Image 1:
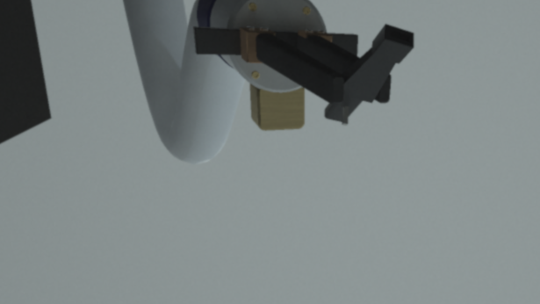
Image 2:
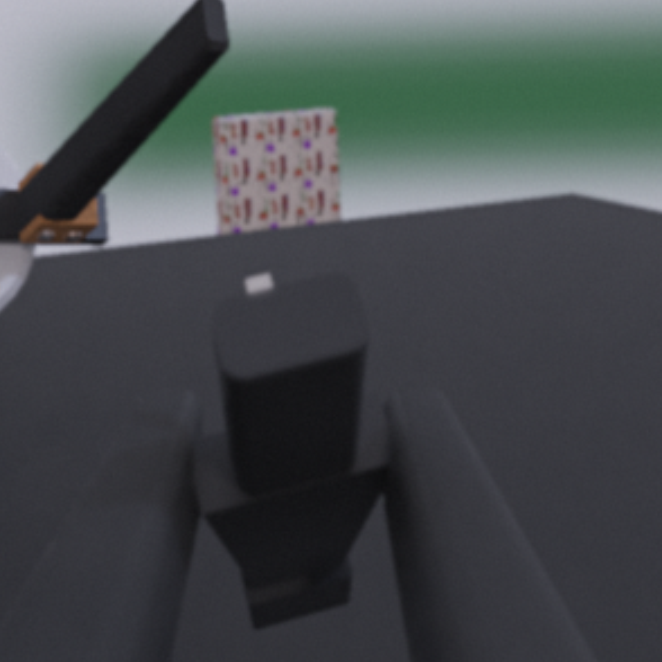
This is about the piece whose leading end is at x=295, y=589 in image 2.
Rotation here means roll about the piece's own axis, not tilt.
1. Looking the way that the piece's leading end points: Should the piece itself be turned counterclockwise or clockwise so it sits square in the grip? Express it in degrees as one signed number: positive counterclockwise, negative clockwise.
-15

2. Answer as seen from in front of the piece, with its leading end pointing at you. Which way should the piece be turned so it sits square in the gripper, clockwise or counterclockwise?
counterclockwise

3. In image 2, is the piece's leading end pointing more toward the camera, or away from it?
away
